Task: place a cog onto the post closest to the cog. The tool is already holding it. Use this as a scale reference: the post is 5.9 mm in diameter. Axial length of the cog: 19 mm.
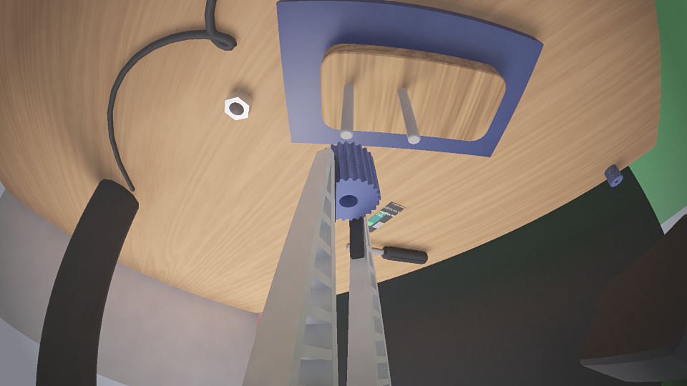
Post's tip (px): (346,135)
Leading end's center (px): (345,164)
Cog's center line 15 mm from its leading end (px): (347,192)
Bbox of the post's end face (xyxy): [341, 131, 351, 139]
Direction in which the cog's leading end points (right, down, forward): [-0.06, -0.74, 0.67]
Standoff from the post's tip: 19.4 mm
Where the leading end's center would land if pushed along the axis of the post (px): (346,133)
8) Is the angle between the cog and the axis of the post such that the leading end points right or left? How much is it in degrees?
Left, 5°
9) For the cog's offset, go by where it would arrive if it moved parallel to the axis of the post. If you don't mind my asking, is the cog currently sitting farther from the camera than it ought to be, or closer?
closer
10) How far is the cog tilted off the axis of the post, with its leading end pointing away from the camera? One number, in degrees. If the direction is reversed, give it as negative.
5
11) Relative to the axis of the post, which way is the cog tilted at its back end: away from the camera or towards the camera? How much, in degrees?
Towards, 5°
